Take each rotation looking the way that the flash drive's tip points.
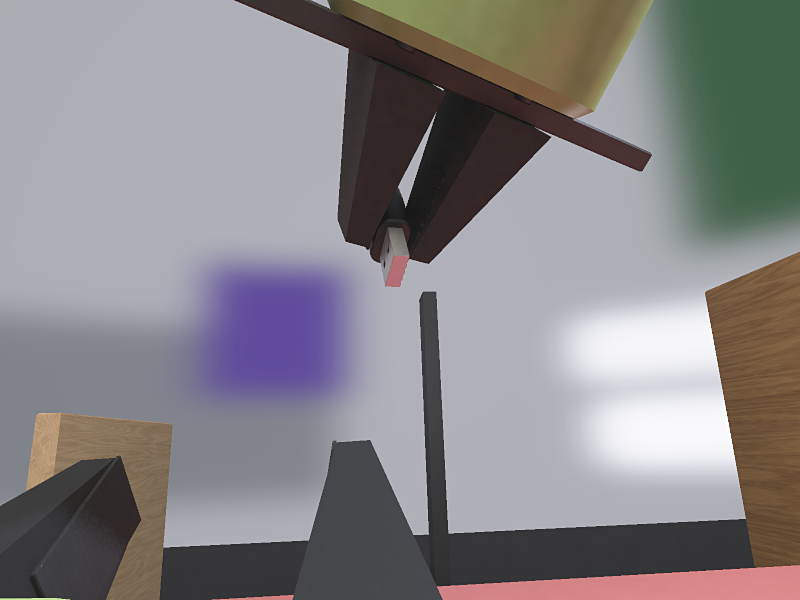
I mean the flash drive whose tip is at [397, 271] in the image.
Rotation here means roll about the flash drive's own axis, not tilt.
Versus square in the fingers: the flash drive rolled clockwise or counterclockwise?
clockwise
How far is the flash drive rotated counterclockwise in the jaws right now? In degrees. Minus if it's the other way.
-13
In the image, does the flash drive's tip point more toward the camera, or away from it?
toward
